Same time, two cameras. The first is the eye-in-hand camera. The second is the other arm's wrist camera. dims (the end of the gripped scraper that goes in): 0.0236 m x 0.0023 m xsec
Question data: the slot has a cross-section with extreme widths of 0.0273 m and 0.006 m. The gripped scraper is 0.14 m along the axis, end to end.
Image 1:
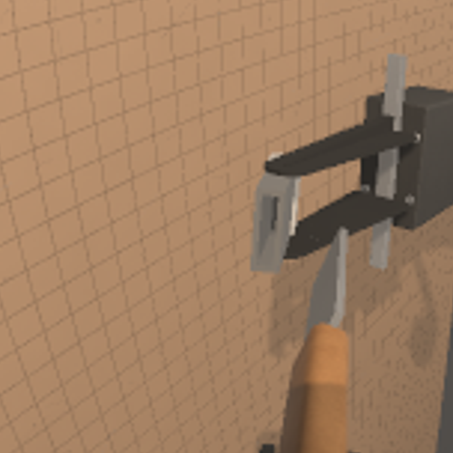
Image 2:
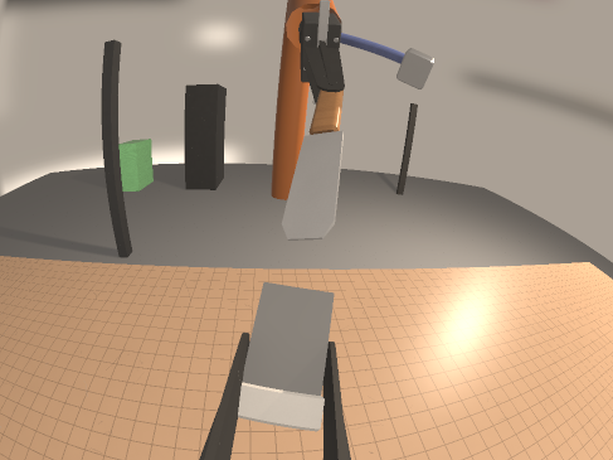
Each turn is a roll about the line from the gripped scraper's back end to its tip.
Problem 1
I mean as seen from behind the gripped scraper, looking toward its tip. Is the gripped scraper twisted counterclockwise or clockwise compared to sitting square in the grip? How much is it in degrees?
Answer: 19° clockwise
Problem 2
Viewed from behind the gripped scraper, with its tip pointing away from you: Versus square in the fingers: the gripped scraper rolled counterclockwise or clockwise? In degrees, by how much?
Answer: 19° clockwise
